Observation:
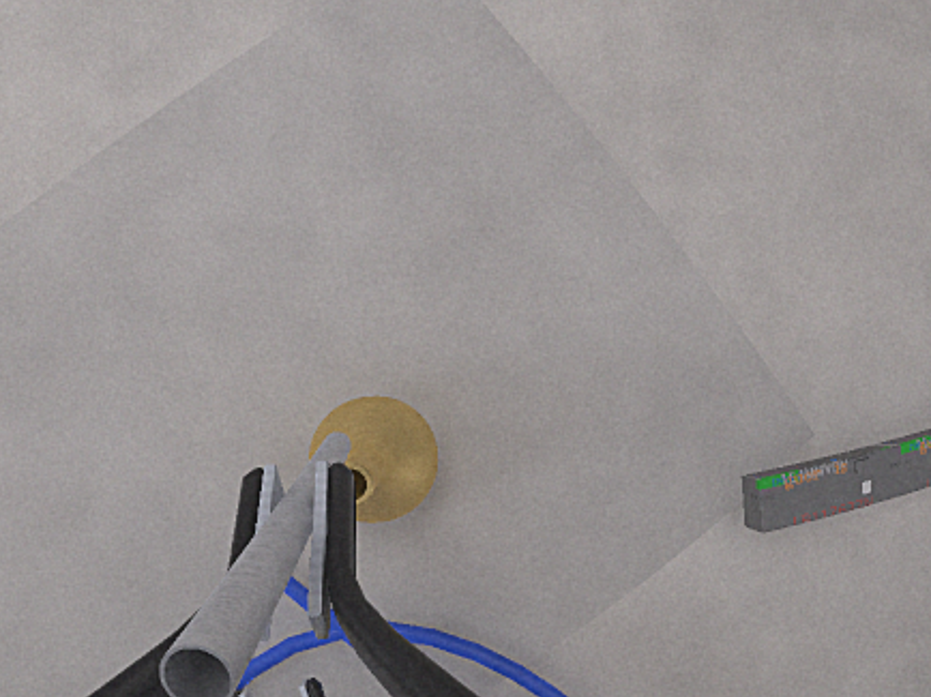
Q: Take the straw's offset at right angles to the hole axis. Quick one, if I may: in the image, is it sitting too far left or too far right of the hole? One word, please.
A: left
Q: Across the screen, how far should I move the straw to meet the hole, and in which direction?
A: 2 mm to the right
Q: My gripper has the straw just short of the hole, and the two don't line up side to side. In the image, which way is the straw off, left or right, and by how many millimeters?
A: Left, 2 mm
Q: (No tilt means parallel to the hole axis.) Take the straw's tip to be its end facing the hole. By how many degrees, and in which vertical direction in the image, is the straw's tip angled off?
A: 6° up
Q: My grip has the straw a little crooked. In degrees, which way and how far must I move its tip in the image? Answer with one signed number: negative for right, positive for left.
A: -2°
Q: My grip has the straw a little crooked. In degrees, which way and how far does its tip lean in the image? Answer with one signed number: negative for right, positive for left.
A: 2°
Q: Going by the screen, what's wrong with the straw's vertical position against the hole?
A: It's high
